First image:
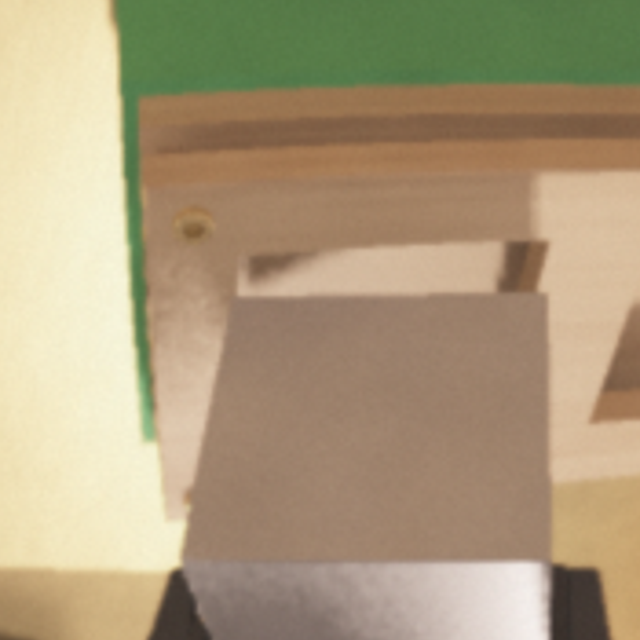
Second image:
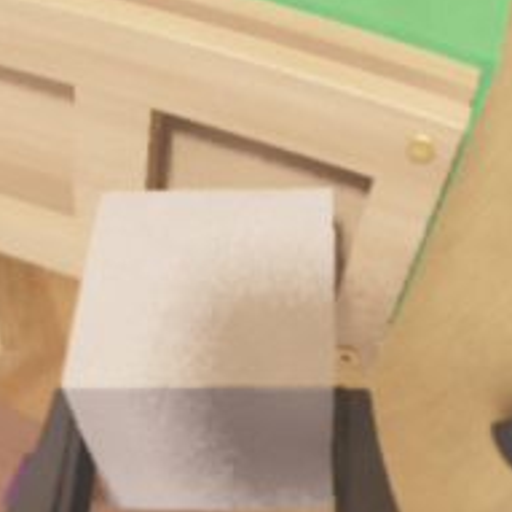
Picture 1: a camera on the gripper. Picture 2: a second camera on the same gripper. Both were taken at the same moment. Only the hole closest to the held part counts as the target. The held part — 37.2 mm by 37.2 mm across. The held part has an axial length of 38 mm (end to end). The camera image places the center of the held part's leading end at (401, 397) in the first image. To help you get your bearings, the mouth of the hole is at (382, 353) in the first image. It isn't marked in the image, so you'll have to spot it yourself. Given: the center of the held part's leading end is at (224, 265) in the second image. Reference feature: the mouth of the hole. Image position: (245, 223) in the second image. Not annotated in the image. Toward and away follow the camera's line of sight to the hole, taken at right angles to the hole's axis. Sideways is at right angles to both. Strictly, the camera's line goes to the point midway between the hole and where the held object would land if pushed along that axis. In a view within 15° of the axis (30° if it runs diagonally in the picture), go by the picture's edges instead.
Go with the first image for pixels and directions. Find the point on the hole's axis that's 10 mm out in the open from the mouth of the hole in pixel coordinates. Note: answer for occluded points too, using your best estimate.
(396, 411)
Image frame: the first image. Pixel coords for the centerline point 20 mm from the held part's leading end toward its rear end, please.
(390, 525)
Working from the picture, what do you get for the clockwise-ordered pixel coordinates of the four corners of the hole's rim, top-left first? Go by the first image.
(237, 256), (551, 239), (498, 432), (235, 456)
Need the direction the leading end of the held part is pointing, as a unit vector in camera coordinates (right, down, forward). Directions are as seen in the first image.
[0.00, -0.80, 0.59]
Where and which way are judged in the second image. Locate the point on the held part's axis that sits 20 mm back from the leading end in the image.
(216, 359)
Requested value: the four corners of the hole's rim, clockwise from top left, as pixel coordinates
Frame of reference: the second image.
(150, 107), (374, 178), (327, 325), (139, 262)
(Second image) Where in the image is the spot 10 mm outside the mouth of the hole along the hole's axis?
(227, 261)
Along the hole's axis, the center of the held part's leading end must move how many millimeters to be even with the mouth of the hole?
9 mm
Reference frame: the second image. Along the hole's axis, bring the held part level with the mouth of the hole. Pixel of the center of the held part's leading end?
(241, 230)
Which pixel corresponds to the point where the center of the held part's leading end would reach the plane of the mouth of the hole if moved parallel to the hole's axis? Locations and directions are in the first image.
(387, 343)
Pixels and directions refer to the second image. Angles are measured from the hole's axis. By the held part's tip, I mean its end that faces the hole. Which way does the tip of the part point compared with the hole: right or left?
Left
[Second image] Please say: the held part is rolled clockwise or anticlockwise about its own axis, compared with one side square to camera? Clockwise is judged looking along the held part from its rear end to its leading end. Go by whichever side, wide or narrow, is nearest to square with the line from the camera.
anticlockwise
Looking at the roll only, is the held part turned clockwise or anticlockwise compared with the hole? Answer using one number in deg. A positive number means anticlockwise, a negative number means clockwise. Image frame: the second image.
11
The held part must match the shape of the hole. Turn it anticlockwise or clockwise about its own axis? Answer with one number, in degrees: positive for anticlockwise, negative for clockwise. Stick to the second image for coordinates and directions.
-11
